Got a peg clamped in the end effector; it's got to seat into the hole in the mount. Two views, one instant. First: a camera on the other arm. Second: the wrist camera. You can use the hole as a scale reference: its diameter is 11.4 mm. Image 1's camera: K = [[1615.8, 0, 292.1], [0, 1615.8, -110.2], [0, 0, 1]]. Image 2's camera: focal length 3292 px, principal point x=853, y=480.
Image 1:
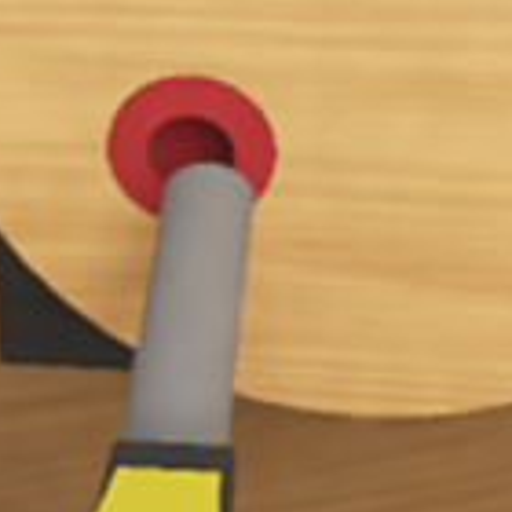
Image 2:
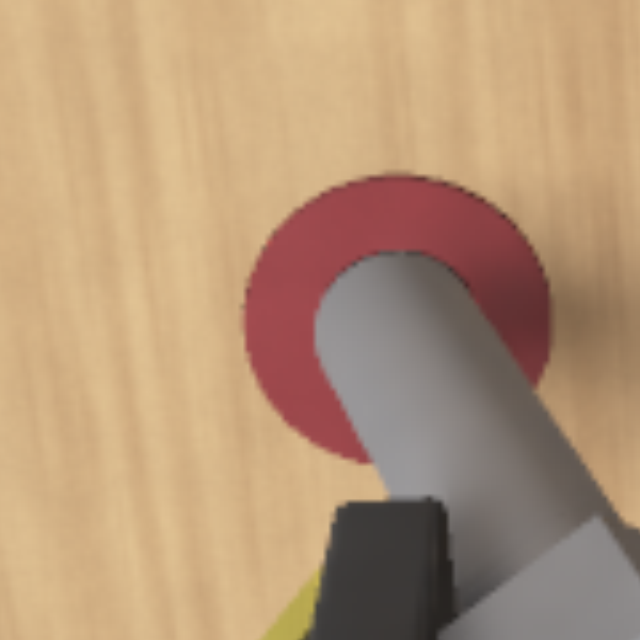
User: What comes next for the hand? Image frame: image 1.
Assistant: Tilt the peg's tail end 10° towards the camera, pivoting on its tip. Move the peg 3.3 mm left and 0.6 mm away from the camera. Then push it straight in.
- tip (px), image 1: x=209, y=198
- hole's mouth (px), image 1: x=190, y=154
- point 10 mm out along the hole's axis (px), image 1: x=181, y=199
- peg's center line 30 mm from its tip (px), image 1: x=179, y=401
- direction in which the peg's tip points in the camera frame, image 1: [0.06, -0.55, 0.83]
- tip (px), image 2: x=395, y=329
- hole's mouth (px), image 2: x=399, y=326
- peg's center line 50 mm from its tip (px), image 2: x=577, y=634
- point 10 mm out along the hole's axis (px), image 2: x=401, y=377
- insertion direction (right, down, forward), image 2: [-0.14, -0.39, 0.91]
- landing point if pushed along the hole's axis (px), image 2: x=393, y=281
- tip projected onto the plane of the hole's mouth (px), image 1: x=217, y=154
